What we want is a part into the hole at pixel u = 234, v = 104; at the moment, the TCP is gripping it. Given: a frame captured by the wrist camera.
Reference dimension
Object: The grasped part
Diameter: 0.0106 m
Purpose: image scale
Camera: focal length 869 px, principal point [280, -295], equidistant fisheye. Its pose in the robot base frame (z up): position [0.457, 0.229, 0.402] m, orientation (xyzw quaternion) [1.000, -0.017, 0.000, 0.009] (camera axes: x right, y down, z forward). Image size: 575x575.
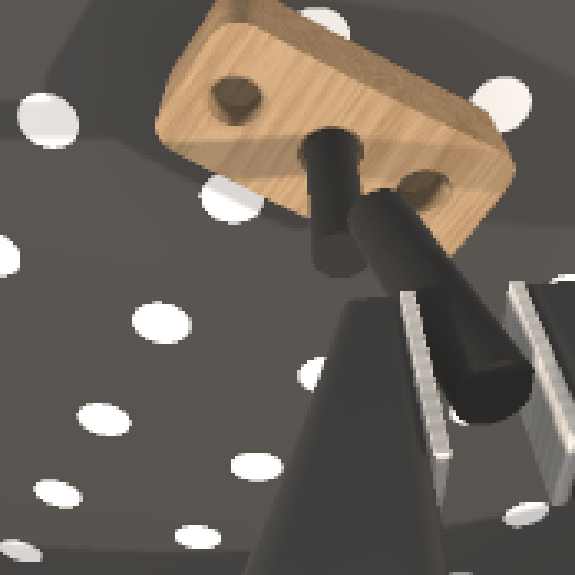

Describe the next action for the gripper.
Swing the part's tail end 10.8° left and 4.5° away from the camera, pivoting on its tip. Shift the part 25.5 mm left. Then push it straight in.
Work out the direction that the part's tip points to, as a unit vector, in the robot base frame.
[-0.19, -0.08, -0.98]
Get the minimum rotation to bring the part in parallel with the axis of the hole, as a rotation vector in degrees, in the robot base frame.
[5, -11, 0]
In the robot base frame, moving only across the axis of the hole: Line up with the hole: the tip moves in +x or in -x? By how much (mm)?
25.5 mm -x
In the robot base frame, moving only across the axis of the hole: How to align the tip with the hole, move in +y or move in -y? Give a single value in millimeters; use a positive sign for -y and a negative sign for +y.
0.2
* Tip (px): [379, 216]
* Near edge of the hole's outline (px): [233, 79]
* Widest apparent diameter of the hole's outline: 57 px
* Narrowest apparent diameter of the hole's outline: 48 px
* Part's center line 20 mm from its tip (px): [419, 278]
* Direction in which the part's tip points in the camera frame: [-0.19, 0.07, 0.98]
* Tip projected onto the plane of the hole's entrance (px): [357, 99]
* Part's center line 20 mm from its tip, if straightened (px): [393, 290]
